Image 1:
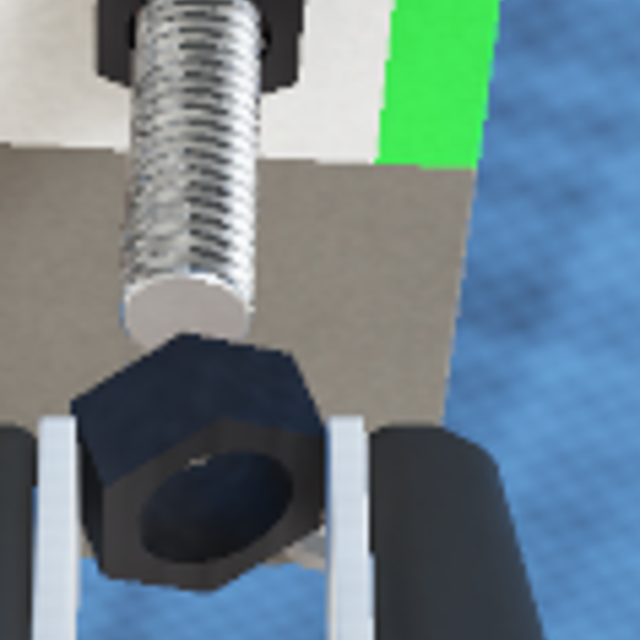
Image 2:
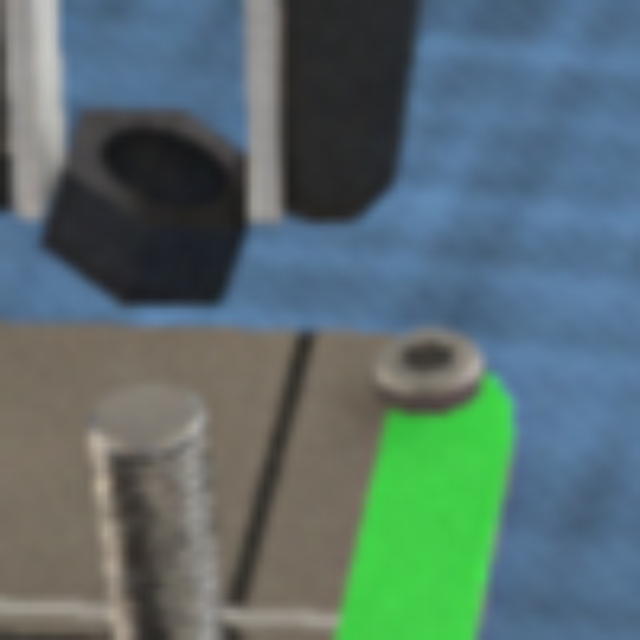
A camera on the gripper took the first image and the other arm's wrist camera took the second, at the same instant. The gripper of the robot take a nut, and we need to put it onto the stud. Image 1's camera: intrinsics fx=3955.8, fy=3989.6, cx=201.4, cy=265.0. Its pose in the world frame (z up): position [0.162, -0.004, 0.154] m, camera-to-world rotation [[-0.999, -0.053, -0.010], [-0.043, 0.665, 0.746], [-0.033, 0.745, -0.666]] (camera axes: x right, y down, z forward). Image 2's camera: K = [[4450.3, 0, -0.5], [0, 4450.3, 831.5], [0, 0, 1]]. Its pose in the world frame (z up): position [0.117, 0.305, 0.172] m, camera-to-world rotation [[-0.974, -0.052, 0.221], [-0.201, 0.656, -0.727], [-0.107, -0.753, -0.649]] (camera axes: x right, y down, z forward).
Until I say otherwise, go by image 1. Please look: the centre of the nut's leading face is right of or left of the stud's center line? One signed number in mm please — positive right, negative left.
-0.1

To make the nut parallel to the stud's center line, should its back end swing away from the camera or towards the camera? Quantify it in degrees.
2° away

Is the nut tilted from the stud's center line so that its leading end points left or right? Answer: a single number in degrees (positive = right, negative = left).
-20

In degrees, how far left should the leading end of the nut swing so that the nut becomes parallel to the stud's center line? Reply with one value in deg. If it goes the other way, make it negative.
-20

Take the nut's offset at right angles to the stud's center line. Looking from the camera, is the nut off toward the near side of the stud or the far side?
Near side

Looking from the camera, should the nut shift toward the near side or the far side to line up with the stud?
Far side
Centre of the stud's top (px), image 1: (185, 318)
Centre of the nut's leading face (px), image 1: (177, 417)
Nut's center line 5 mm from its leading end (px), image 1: (214, 506)
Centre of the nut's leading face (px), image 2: (139, 249)
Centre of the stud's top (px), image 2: (145, 416)
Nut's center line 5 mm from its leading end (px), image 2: (165, 168)
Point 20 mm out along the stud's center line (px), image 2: (109, 74)
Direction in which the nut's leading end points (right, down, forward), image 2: [-0.23, 0.71, 0.66]
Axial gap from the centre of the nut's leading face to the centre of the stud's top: 8.0 mm
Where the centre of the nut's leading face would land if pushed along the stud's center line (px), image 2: (152, 381)
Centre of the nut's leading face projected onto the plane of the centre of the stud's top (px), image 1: (184, 272)

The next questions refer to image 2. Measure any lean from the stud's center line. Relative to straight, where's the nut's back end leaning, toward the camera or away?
It's leaning toward the camera.

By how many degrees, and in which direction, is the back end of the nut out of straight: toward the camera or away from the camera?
3°, toward the camera
